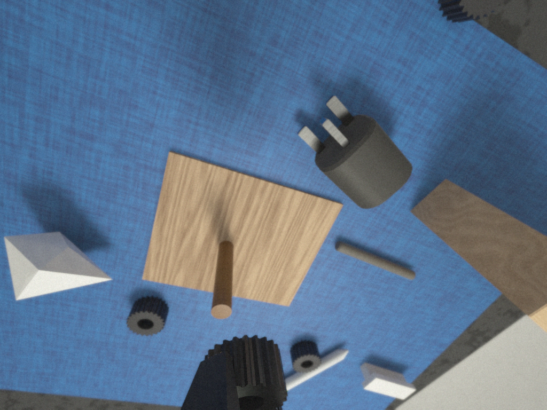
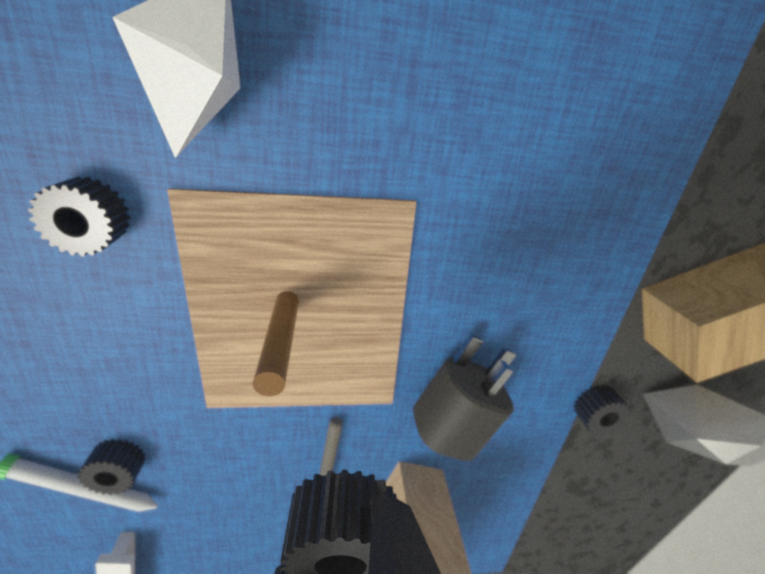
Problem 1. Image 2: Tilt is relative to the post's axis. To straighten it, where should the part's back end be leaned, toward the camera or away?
It should be leaned toward the camera.

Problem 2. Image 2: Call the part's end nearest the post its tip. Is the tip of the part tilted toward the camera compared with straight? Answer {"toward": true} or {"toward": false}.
{"toward": true}

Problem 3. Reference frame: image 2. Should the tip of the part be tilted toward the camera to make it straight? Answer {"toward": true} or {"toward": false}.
{"toward": false}

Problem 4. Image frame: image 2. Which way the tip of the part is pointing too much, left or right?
It points too much to the right.

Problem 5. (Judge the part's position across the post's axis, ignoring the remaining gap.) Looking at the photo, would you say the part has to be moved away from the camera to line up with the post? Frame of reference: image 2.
No

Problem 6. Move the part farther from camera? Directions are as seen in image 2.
No

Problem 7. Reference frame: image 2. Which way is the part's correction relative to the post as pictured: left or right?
Left

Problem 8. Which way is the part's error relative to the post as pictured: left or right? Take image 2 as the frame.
Right

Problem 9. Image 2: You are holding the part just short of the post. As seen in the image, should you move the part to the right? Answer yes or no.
No
